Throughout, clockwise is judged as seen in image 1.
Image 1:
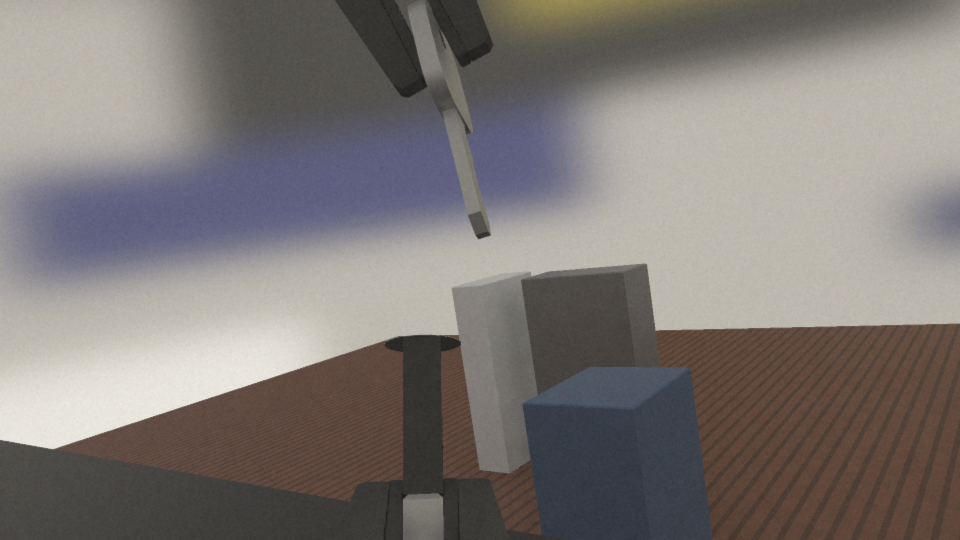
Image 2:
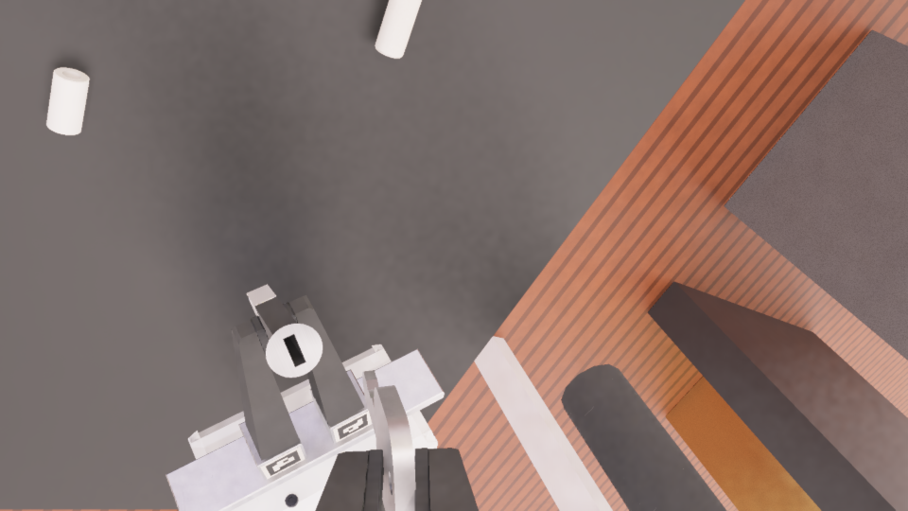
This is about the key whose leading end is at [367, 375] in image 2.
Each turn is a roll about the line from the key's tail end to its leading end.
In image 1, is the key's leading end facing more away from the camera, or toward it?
toward
